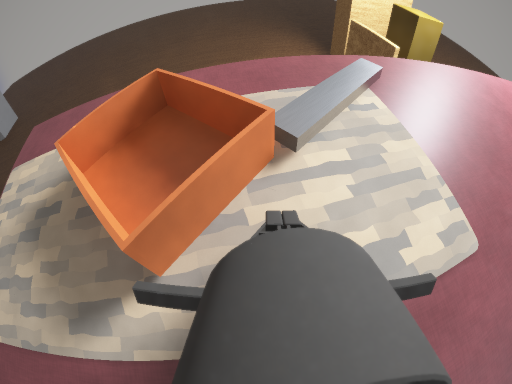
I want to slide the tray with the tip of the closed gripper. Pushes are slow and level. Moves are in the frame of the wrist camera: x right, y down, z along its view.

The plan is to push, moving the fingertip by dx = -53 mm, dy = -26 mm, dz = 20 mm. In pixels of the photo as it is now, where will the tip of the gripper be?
[207, 183]

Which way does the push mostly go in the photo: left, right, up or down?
left

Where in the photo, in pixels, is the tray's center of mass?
[155, 153]

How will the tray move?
It slides along with almost no turn.
